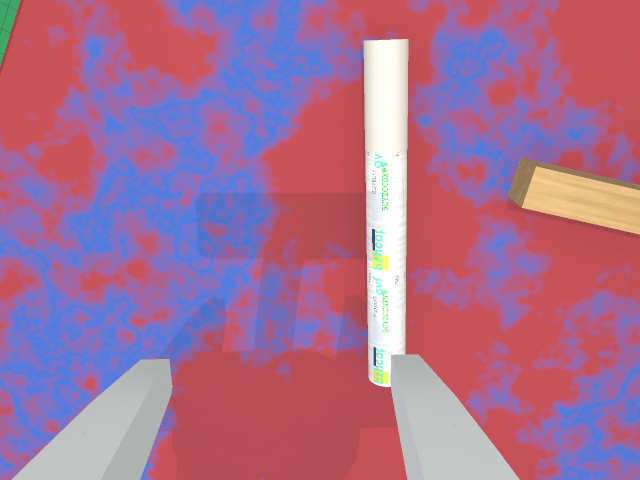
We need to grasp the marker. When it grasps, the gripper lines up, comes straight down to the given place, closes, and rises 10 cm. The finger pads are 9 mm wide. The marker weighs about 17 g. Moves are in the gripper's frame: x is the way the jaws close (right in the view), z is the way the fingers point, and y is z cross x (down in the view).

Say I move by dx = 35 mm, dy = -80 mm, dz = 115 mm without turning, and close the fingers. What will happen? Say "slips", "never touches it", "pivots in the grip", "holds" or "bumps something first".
never touches it

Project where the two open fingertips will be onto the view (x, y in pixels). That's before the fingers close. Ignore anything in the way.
[322, 4] and [456, 1]

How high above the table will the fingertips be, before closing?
7 mm

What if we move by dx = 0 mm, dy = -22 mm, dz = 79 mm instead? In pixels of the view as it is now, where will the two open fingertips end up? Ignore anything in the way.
[220, 186] and [364, 183]

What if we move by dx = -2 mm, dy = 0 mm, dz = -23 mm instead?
[129, 439] and [393, 435]

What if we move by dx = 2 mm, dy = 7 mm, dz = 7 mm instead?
[188, 382] and [394, 378]

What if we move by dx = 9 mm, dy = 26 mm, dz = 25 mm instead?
[233, 407] and [410, 404]
